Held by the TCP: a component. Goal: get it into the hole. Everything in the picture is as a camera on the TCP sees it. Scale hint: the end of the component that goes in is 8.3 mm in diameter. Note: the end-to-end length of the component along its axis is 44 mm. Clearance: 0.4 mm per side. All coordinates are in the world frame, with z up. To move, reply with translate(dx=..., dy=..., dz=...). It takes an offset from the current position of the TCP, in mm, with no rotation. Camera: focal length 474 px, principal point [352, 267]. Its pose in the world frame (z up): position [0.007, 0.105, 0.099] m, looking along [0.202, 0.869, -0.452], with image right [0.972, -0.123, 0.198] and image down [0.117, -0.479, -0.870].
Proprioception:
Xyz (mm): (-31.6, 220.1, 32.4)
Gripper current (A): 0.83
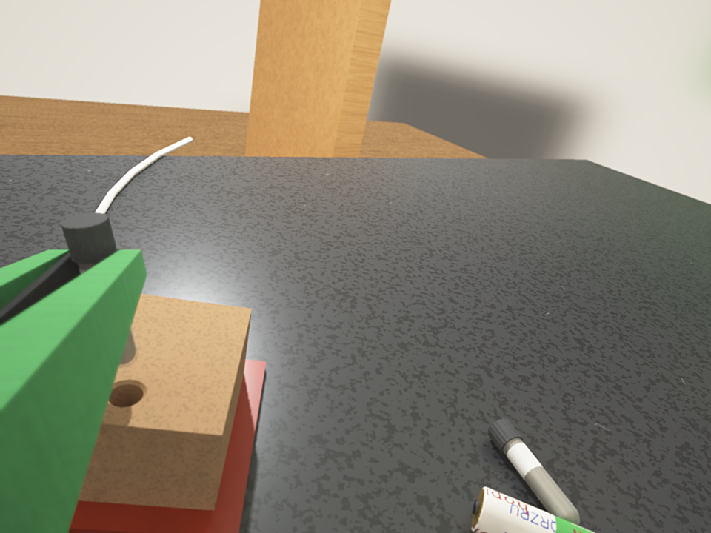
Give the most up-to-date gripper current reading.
0.83 A

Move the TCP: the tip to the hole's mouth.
translate(dx=1.2, dy=-4.8, dz=-6.3)
